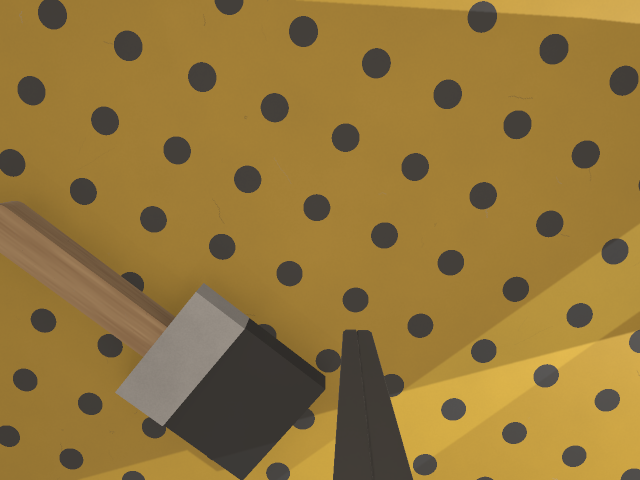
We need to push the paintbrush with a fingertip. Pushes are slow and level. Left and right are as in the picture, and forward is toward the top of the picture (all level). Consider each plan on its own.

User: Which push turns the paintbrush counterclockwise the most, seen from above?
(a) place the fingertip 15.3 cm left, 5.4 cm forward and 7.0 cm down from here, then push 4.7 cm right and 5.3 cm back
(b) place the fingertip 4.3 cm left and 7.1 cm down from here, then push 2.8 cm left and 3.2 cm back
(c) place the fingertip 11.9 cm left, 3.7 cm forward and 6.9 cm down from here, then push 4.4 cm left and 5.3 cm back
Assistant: (c)

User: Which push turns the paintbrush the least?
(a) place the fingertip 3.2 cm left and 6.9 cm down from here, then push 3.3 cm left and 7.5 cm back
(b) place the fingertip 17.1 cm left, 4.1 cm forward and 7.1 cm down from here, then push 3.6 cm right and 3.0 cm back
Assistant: (b)

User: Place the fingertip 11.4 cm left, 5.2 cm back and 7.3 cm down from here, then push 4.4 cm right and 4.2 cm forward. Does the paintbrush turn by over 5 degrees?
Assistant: Yes

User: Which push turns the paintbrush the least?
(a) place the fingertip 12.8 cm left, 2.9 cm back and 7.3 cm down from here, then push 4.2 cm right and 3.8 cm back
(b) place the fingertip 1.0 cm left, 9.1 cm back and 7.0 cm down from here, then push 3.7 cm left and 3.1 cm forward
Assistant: (b)

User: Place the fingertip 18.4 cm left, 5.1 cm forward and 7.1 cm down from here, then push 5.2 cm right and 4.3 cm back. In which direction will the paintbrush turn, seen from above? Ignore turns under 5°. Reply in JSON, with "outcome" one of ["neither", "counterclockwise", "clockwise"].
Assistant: {"outcome": "neither"}

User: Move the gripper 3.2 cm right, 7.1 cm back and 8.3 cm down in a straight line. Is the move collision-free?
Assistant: No
